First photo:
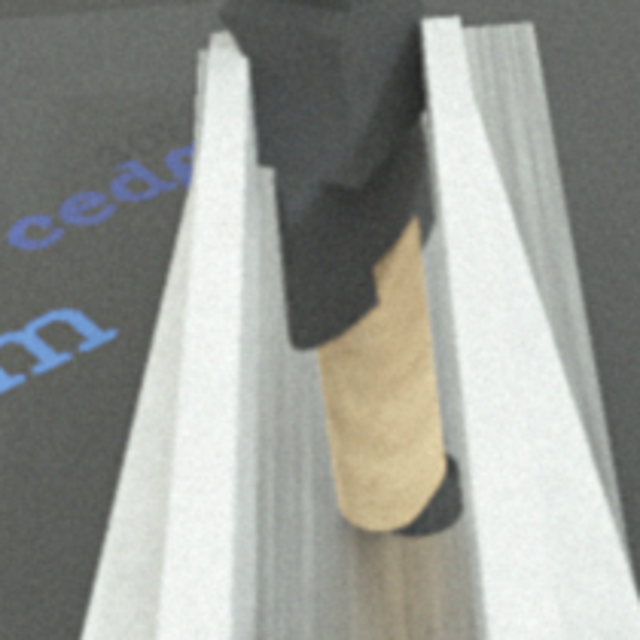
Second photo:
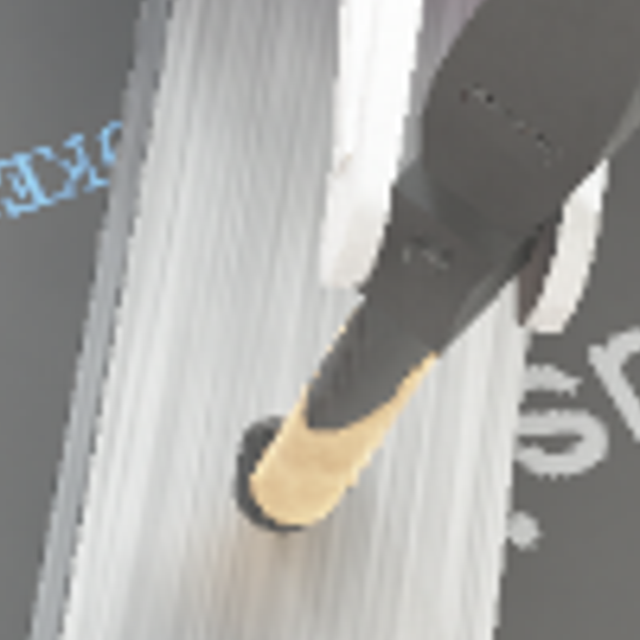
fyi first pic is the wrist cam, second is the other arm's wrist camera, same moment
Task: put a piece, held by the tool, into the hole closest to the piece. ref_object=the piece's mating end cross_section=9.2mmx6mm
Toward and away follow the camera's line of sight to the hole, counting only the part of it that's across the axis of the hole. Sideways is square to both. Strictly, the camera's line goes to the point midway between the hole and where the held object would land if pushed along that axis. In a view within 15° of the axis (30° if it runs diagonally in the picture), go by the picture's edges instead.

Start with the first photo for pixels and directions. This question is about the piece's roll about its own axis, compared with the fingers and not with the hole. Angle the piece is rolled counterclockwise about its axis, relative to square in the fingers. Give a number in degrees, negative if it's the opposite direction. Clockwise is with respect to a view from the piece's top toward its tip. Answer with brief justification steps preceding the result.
Across its tip, its midline runs from (357, 477) to (428, 499)
Square in the fingers, that would run from (352, 492) to (433, 484)
So it's rolled about 30° clockwise
=> -30
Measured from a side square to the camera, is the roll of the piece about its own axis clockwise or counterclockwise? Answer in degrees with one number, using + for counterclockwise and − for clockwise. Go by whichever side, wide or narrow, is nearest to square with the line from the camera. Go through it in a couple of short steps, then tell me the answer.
Across its tip, its midline runs from (357, 477) to (428, 499)
Square to the camera, that would run from (352, 493) to (432, 483)
So it's rolled about 33° clockwise
=> -33
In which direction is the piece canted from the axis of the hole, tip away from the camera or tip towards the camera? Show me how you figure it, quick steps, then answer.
If it were straight, the piece would be seen about 49° from end-on
It's seen about 48° from end-on
Its top leans 49 - 48 = 1° towards the camera, so its tip points away from the camera
=> away
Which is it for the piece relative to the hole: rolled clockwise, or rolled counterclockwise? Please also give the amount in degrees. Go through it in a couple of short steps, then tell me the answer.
Across its tip, its midline runs from (357, 477) to (428, 499)
Matched to the hole, that would run from (352, 492) to (433, 484)
So it's rolled about 30° clockwise
=> clockwise, 30°
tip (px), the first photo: (392, 488)
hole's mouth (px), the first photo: (416, 490)
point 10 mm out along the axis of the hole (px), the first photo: (407, 378)
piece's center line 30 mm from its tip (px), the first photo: (348, 137)
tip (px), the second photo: (303, 478)
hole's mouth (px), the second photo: (280, 474)
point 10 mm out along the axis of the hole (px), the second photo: (316, 412)
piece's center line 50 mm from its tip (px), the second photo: (547, 96)
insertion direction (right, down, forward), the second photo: [-0.08, 0.41, 0.91]
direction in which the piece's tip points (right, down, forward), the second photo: [-0.11, 0.43, 0.90]
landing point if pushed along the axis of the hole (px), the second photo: (302, 480)
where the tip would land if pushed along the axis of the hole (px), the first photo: (392, 491)
